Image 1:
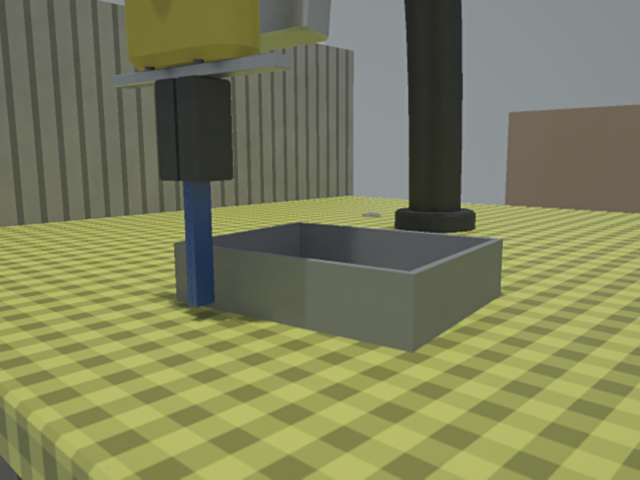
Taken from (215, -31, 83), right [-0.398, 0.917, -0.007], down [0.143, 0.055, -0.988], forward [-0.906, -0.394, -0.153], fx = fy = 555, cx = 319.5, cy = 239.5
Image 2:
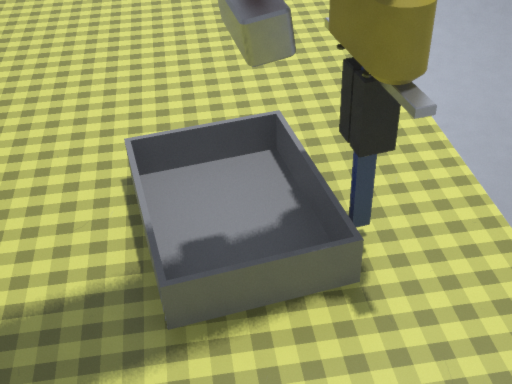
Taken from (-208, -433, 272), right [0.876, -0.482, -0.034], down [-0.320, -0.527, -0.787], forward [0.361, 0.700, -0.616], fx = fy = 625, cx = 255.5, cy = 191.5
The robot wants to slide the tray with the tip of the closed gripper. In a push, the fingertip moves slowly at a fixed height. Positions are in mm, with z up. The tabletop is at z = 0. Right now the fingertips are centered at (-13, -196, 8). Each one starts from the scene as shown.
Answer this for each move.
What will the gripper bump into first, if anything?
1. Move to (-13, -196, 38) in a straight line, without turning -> Nothing
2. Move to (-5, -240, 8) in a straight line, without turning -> Nothing
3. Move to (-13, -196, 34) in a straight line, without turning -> Nothing
